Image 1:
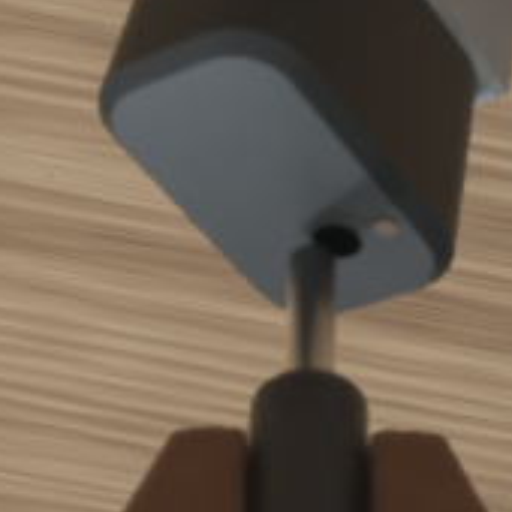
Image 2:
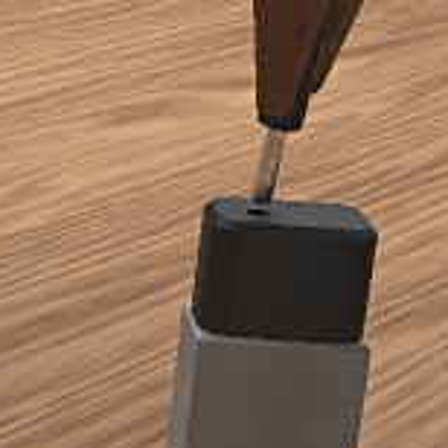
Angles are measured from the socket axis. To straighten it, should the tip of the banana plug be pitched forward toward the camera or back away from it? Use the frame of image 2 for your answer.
The tip should be pitched forward toward the camera.

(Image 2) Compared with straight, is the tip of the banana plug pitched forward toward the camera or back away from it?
The tip is pitched back away from the camera.

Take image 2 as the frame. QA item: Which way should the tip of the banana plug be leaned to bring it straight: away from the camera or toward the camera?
The tip should be leaned 11° toward the camera.

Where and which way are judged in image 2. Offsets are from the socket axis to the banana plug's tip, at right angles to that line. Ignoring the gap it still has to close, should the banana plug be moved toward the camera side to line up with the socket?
Yes

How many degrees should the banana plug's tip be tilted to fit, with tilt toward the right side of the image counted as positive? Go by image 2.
5°

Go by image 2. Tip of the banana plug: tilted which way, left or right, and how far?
5° to the left

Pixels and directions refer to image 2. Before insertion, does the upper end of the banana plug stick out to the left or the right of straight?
right
